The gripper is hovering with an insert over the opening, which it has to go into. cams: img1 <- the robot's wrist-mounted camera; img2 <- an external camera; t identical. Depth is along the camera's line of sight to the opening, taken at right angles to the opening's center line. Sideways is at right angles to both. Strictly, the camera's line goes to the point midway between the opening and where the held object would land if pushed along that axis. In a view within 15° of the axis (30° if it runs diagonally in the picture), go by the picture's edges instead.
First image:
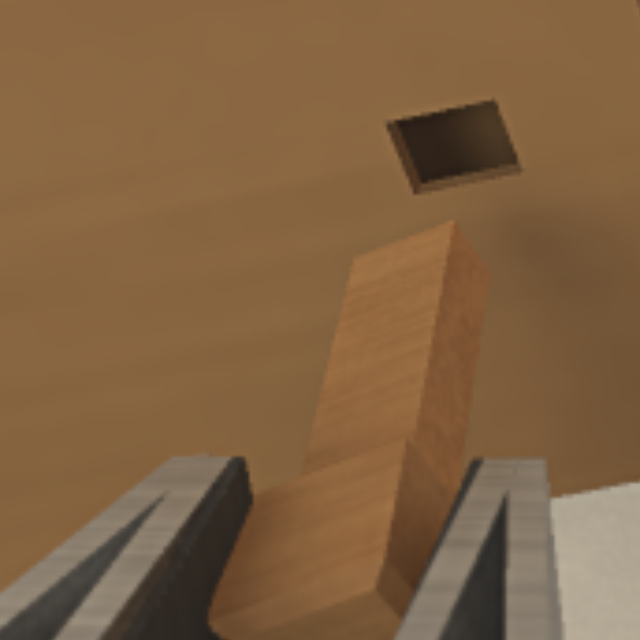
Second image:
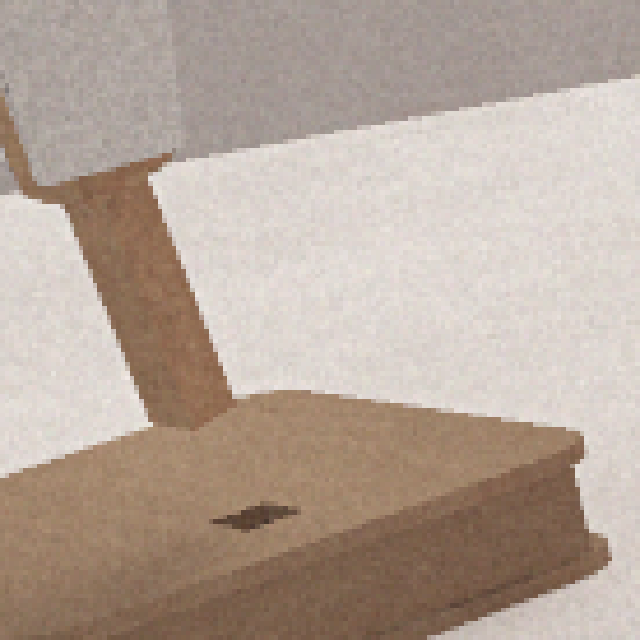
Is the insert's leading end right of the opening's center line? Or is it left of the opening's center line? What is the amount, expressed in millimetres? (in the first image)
2.1 mm right
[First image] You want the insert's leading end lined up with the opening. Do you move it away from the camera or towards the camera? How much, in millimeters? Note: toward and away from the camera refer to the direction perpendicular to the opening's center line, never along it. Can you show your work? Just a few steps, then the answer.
The first image: leading end at x=423, y=265, opening at x=454, y=147
The second image: leading end at x=193, y=413, opening at x=256, y=516
Let g be the gap along the axis, d the offset away from the first image's camera, and s the offset to the right in the first image
s ≈ 2.1 mm
In the first image it looks 8.0 mm out along the axis: 0.52 g + 0.85 d - 0.01 s = 8.0
In the second image it looks 10.5 mm out along the axis: 0.98 g + 0.08 d - 0.2 s = 10.5
Solving: g = 10.9 mm, d = 2.8 mm
=> 2.8 mm towards
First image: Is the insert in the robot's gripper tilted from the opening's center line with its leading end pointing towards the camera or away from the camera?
Towards
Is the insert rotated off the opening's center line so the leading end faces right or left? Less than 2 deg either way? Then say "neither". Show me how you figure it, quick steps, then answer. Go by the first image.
Leading end at x=423, y=265
30 mm back along its center line: x=355, y=604
If it were straight, that would be at x=266, y=551
The difference has a component of 104.7 px right
At about 18.57 px/mm, that's 104.7 / 18.57 = 5.6 mm
Its back end leans asin(5.6 / 30) = 11° that way, so its leading end points left
=> Left
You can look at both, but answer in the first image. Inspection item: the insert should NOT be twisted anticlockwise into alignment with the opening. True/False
True
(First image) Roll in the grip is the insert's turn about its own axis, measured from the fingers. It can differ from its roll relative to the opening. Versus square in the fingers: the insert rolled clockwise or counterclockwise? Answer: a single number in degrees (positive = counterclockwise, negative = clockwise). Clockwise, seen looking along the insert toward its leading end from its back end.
21
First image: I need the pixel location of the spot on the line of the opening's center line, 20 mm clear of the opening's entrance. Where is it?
x=369, y=293
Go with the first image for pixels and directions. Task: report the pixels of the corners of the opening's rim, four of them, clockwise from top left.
x=384, y=122, x=495, y=99, x=523, y=172, x=414, y=195
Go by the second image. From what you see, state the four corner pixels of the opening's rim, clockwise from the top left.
x=208, y=522, x=265, y=502, x=305, y=510, x=247, y=531
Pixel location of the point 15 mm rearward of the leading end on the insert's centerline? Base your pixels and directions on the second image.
x=135, y=266
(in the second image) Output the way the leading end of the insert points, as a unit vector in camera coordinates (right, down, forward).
[0.31, 0.84, 0.44]
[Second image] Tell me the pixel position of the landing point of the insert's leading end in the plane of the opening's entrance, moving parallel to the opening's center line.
x=223, y=527
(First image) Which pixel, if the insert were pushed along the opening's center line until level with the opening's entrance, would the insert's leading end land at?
x=465, y=188
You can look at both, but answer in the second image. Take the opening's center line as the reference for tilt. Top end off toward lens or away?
toward
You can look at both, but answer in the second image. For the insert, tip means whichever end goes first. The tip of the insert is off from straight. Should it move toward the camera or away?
toward
